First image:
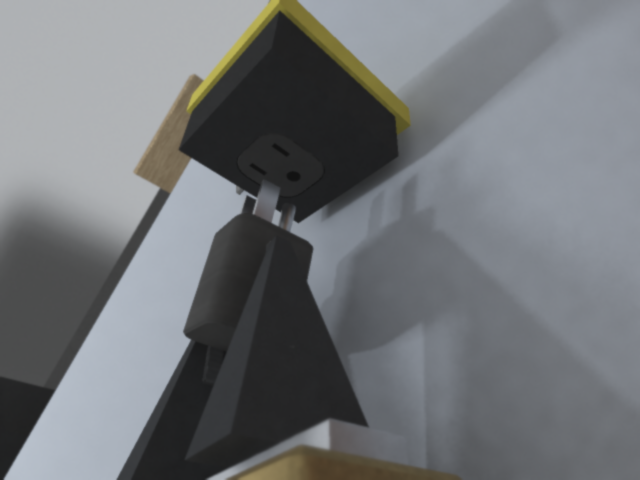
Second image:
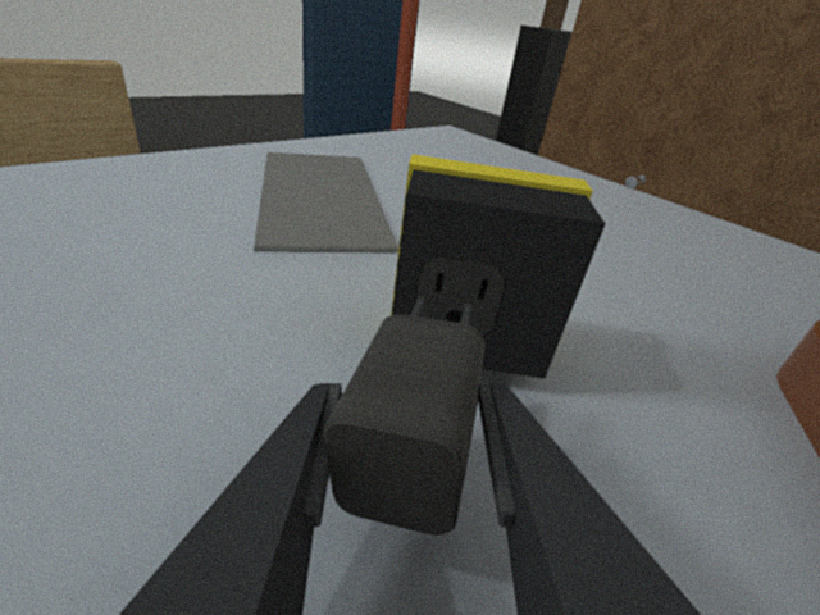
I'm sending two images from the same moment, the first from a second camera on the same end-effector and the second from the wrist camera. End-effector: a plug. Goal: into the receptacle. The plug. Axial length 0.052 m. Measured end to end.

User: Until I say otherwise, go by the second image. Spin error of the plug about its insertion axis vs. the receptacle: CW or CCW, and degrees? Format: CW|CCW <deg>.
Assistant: CCW 7
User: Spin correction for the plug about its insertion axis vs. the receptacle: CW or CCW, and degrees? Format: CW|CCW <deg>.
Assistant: CW 7
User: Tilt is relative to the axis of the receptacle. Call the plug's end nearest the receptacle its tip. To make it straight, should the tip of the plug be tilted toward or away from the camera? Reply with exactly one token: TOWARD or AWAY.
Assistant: TOWARD
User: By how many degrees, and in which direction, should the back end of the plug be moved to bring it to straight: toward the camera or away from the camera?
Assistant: 2°, away from the camera
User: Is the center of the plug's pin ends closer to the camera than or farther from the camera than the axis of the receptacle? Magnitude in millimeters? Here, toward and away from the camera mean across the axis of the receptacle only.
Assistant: Farther, 1.3 mm
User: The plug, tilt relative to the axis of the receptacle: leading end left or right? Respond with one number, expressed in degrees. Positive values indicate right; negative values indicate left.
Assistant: 9
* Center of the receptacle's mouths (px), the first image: [280, 167]
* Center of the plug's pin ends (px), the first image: [275, 198]
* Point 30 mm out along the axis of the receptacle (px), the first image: [271, 234]
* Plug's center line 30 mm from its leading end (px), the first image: [255, 275]
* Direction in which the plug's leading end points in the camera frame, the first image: [0.15, -0.86, 0.50]
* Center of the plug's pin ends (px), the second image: [443, 325]
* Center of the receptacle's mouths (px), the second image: [458, 300]
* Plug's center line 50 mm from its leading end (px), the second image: [393, 474]
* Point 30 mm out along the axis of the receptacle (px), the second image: [457, 368]
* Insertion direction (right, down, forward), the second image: [0.09, -0.55, 0.83]
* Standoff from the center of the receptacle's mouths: 11.0 mm
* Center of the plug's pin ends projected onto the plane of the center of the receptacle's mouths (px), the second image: [444, 304]
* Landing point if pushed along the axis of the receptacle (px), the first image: [278, 175]
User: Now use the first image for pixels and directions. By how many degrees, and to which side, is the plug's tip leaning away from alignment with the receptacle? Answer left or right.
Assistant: 5 degrees, right
